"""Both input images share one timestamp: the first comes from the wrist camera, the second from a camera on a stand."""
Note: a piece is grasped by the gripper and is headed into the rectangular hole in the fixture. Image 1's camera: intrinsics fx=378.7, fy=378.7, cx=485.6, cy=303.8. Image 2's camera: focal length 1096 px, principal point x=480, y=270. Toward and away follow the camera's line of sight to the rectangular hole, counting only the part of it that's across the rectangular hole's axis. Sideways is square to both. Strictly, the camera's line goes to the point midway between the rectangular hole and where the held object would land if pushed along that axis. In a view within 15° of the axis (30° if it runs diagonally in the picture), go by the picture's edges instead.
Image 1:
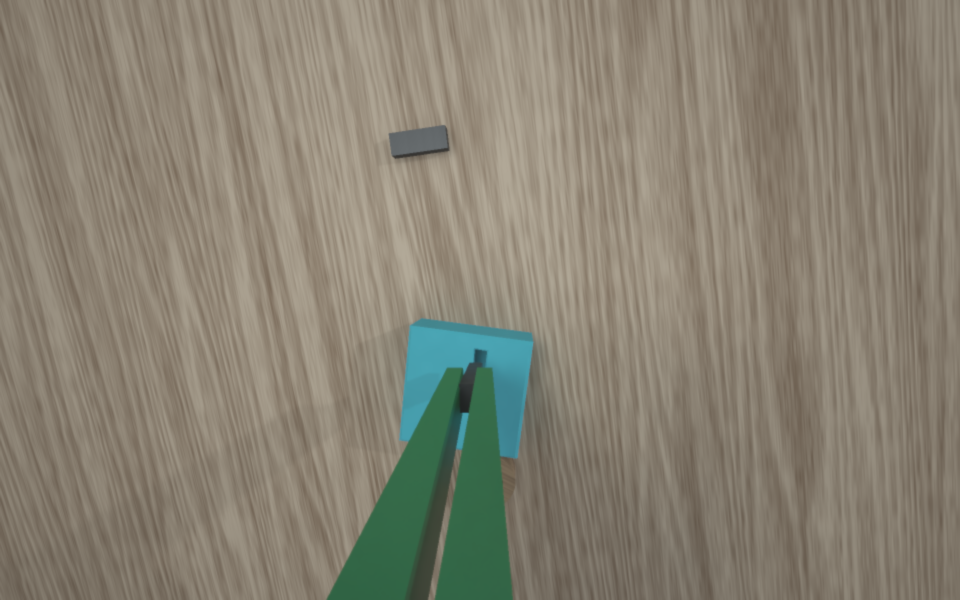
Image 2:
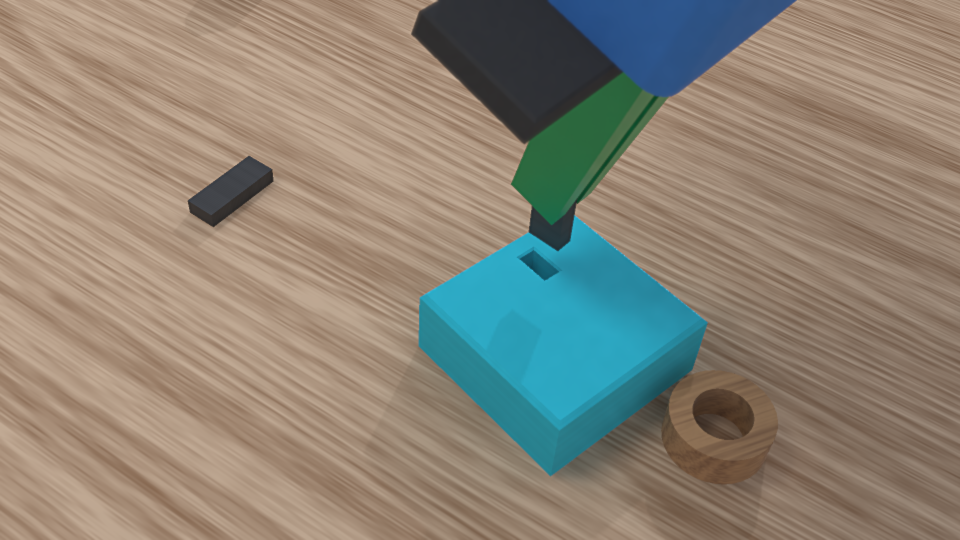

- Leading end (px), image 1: x=476, y=374
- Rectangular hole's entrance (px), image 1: x=479, y=361
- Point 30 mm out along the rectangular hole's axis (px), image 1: x=470, y=385
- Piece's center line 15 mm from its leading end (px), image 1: x=471, y=387
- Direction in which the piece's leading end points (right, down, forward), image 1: [0.09, -0.12, 0.99]
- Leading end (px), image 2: x=549, y=236
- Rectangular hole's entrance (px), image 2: x=539, y=263
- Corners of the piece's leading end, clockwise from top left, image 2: x=528, y=232, x=540, y=222, x=570, y=241, x=557, y=251
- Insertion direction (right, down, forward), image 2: [-0.05, 0.67, 0.74]
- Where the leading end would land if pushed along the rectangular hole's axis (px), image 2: x=544, y=267
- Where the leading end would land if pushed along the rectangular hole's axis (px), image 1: x=479, y=366
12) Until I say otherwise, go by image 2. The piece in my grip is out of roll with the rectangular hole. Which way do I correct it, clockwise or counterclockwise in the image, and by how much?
Clockwise, by 8°.
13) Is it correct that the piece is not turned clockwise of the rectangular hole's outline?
Yes
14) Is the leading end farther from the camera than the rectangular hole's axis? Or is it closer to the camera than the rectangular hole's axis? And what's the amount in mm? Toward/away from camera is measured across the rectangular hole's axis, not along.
1.2 mm closer
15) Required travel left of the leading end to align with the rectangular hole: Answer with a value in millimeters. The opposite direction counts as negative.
1.6
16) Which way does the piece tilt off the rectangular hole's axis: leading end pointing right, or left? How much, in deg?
0 deg
